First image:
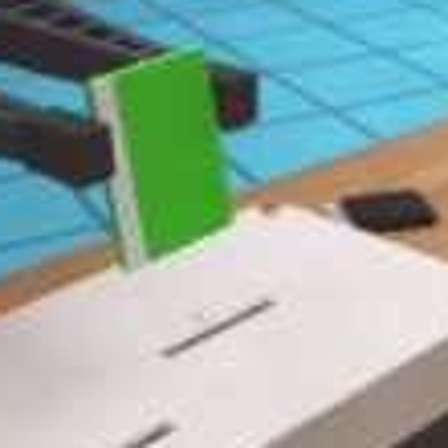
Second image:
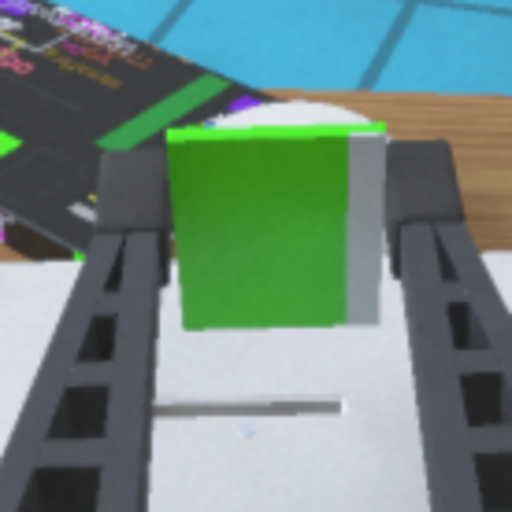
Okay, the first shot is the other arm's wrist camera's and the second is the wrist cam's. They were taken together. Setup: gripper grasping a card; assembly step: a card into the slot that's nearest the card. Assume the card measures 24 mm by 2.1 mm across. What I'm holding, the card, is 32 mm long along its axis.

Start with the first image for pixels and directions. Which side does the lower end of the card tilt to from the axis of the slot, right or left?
right

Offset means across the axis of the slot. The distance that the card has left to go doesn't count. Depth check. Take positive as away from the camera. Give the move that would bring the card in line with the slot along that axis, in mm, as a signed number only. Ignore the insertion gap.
+1.1

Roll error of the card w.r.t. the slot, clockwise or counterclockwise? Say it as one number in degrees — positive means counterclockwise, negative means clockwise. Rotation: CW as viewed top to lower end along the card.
1

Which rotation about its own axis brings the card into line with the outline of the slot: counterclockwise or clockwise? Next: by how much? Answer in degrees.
clockwise, 1°

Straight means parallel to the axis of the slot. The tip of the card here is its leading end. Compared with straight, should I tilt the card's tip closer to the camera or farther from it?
Farther from the camera.

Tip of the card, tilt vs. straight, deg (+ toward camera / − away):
6°
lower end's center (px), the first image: (180, 247)
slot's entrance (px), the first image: (218, 326)
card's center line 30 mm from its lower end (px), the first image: (147, 74)
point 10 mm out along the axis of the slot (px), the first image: (214, 275)
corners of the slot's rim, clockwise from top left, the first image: (159, 350), (262, 298), (272, 303), (169, 355)
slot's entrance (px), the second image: (246, 405)
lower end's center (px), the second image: (281, 322)
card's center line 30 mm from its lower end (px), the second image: (276, 143)
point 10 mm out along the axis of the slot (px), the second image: (243, 347)
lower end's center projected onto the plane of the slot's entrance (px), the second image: (284, 419)
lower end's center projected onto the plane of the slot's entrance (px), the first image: (186, 331)

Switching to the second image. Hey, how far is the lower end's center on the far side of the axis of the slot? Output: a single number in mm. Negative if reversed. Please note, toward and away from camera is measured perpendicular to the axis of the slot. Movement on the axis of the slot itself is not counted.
-2.9

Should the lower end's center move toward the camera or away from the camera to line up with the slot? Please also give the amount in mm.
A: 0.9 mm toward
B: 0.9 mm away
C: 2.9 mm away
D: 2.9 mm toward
C
